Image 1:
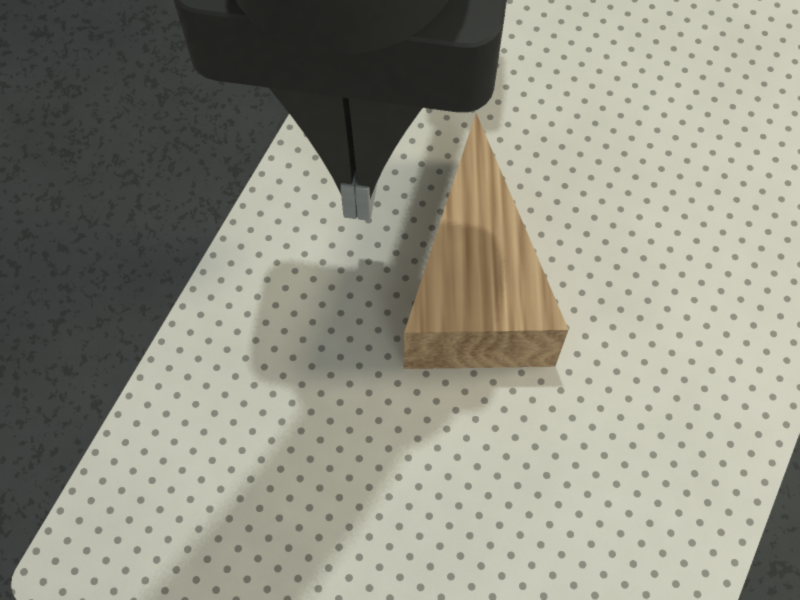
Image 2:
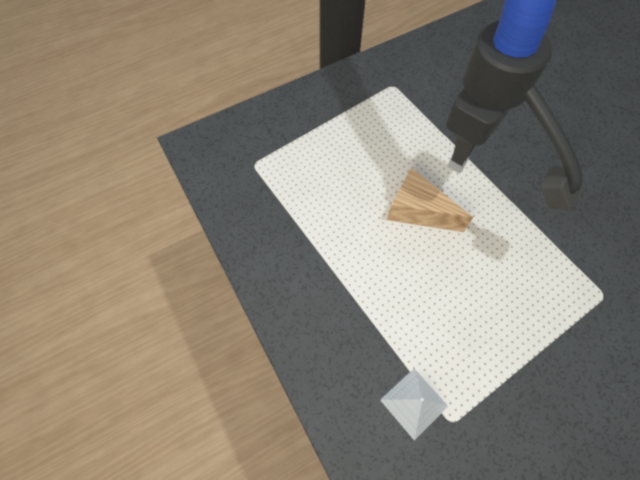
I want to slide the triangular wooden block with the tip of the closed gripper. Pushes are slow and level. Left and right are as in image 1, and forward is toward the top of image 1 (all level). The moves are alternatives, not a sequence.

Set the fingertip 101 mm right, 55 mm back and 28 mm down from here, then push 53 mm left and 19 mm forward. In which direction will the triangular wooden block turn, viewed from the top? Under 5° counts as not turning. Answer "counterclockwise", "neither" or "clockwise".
clockwise

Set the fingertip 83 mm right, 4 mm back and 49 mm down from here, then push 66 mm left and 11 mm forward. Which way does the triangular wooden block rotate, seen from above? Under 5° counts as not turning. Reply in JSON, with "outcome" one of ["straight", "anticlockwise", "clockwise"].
{"outcome": "anticlockwise"}

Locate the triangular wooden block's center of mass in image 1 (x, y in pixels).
(479, 276)

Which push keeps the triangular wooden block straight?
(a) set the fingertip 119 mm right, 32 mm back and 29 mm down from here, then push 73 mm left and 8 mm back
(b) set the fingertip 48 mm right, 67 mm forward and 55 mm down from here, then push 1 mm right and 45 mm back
(b)

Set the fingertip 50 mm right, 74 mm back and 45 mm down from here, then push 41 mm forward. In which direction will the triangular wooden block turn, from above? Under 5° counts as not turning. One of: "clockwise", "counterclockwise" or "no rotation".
no rotation

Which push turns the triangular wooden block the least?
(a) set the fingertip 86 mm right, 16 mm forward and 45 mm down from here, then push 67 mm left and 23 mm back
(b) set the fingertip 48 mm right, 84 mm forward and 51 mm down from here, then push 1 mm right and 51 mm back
(b)

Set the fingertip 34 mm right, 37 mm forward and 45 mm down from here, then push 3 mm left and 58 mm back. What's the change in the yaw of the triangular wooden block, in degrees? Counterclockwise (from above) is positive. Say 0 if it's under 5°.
0

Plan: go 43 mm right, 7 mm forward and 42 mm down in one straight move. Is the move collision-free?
No

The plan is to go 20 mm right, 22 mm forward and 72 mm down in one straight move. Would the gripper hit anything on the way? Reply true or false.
true
